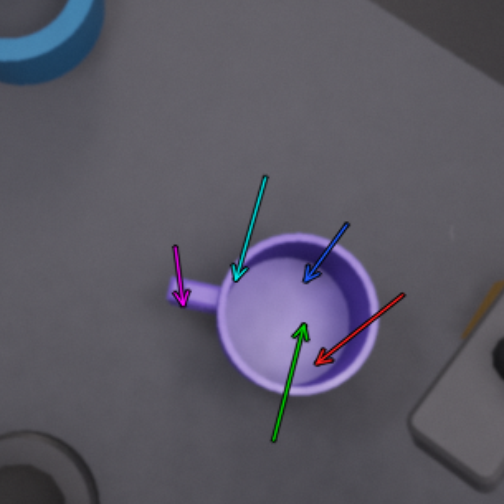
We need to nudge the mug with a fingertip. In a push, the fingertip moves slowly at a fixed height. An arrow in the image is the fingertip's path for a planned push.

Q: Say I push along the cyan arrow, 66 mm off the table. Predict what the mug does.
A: It slides, and turns counterclockwise by about 25° (seen from above).
